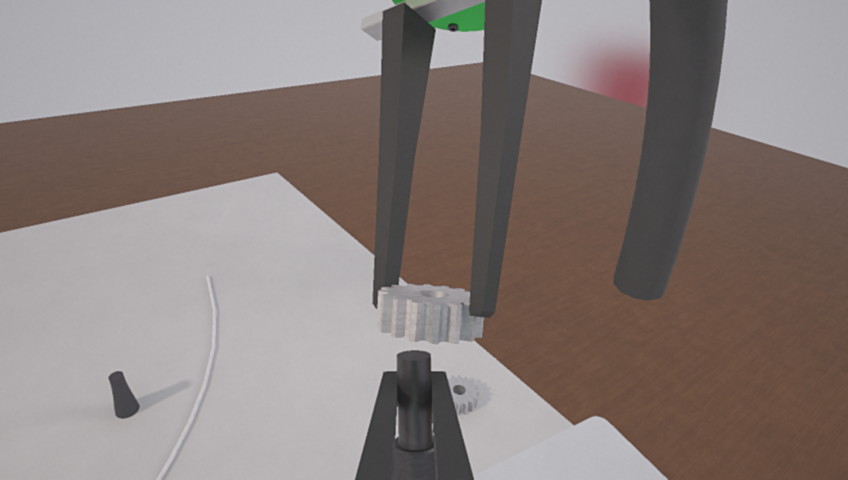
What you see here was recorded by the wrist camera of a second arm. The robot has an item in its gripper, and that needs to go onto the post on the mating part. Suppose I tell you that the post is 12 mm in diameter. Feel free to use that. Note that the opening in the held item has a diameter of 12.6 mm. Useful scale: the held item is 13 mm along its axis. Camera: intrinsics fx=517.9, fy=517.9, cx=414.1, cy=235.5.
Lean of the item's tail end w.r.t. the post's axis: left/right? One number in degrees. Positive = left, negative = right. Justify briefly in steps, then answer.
Leading end at (429, 329)
10 mm back along its center line: (431, 301)
If it were straight, that would be at (428, 301)
The difference has a component of 2.6 px right
At about 2.81 px/mm, that's 2.6 / 2.81 = 0.9 mm
Its tail end leans asin(0.9 / 10) = 5° that way, so its leading end points left
Answer: -5

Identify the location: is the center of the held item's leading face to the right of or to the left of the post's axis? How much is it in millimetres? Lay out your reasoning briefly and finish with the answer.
Leading end at (429, 329), post at (413, 355)
Gap along the axis ≈ 7.2 mm
Pushed straight on, it lands at (429, 348)
Its miss has a component of 16.2 px right
Scale that way ≈ 2.85 px/mm
Offset = 16.2 / 2.85 = 5.7 mm
Answer: 5.7 mm right

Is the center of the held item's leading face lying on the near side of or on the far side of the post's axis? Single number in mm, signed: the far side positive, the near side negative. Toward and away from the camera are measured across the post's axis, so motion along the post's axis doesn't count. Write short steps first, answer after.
Leading end at (429, 329), post at (413, 355)
Gap along the axis ≈ 7.2 mm
Pushed straight on, it lands at (429, 348)
Its miss has a component of 5.9 px to the far side
Scale that way ≈ 0.83 px/mm
Offset = 5.9 / 0.83 = 7.1 mm
Answer: 7.1
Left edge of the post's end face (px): (396, 355)
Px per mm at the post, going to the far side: 0.9
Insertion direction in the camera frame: [0.02, 1.00, 0.07]
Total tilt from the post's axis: 5°
